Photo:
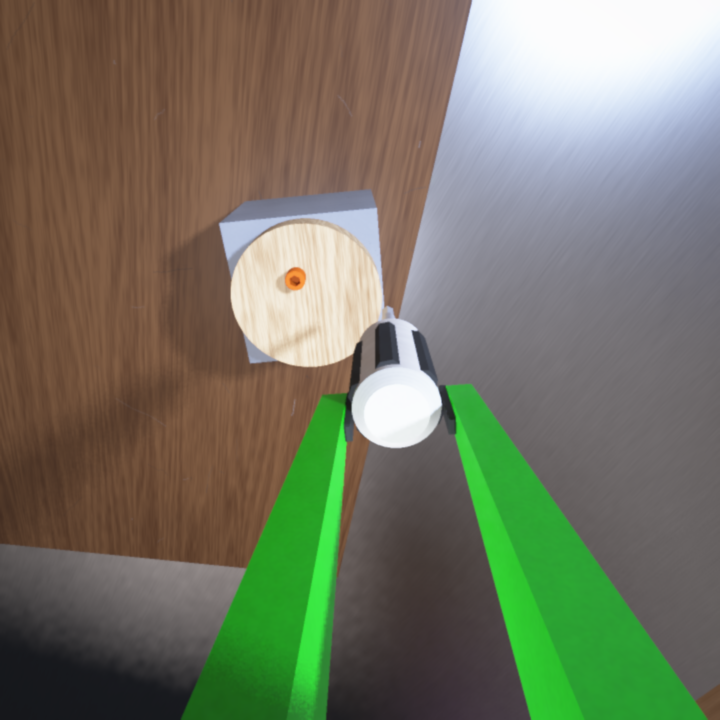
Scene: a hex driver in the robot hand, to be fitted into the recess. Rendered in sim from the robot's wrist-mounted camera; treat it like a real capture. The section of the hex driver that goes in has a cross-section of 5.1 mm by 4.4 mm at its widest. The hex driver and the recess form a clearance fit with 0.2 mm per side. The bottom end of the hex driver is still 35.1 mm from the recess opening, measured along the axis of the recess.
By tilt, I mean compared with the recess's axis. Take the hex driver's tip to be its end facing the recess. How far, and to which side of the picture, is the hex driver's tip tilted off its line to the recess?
3° to the right

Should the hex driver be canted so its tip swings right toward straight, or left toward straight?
Left

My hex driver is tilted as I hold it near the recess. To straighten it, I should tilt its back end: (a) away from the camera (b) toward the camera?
a

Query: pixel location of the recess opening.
(294, 281)

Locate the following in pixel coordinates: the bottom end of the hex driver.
(387, 311)

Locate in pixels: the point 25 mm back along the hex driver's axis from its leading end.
(389, 330)

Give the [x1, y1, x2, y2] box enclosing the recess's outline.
[289, 275, 300, 286]

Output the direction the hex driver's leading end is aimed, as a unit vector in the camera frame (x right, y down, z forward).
[0.02, -0.36, 0.93]

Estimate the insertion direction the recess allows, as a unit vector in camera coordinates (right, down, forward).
[-0.03, -0.45, 0.89]

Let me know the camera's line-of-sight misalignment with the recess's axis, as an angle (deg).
19

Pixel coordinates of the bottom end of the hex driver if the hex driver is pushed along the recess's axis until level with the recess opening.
(382, 284)

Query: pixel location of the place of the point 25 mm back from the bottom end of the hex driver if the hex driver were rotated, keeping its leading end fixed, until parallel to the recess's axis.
(392, 336)
